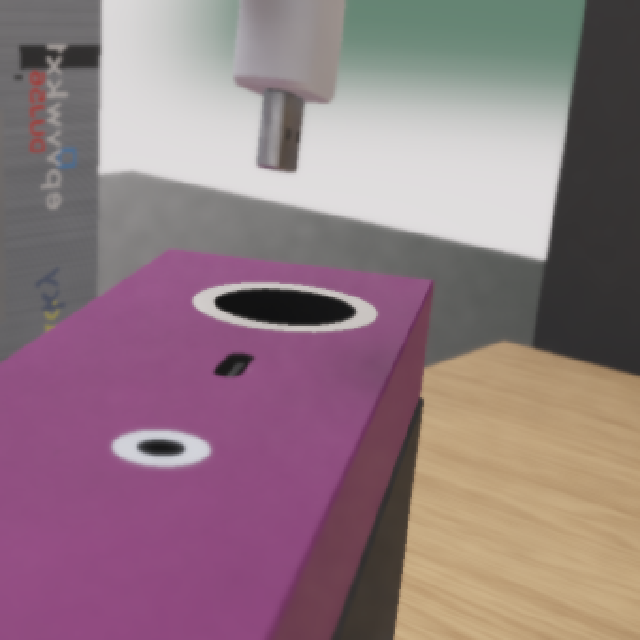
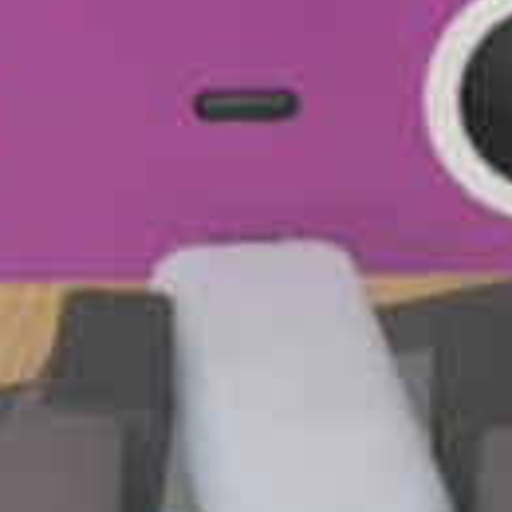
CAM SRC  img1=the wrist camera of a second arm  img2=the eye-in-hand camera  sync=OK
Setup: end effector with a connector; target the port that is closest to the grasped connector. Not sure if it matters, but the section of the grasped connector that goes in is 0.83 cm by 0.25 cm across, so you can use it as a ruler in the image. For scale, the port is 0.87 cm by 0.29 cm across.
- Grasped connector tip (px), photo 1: [276, 170]
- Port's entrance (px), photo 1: [234, 364]
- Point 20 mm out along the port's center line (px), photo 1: [246, 162]
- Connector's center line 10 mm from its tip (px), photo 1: [288, 60]
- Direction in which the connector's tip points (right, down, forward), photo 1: [-0.11, 0.97, 0.22]
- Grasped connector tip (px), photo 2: [238, 246]
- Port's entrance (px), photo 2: [246, 105]
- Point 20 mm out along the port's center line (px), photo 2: [235, 212]
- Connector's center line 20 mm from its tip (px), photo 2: [280, 374]
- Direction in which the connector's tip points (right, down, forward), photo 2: [-0.17, -0.34, 0.93]
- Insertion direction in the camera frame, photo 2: [0.01, -0.35, 0.94]
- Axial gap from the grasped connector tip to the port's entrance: 19.6 mm
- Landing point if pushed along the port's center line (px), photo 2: [248, 138]
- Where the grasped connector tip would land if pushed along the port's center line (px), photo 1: [262, 368]

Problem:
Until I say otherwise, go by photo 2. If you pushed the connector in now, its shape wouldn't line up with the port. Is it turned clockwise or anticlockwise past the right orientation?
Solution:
It's turned clockwise past it.

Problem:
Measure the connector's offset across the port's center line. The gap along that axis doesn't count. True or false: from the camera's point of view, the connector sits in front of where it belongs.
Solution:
False

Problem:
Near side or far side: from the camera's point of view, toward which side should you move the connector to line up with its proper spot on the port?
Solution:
Near side

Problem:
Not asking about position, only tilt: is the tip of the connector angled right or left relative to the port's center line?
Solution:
Left

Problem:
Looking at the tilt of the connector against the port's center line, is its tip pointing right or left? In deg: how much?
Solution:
10.4° left

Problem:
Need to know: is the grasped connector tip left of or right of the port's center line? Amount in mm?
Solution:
0.5 mm right

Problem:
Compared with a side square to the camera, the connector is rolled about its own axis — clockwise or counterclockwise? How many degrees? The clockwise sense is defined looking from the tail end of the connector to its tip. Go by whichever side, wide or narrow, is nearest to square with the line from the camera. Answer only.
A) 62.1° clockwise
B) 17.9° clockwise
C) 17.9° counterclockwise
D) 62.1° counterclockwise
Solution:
B

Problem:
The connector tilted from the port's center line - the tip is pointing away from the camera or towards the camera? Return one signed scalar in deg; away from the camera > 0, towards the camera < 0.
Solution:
1.3

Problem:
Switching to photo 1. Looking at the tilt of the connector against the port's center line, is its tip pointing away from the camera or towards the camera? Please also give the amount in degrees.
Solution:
10.2° towards

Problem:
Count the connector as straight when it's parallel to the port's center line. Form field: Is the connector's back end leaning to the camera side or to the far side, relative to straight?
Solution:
The back end leans 10.2° to the far side.
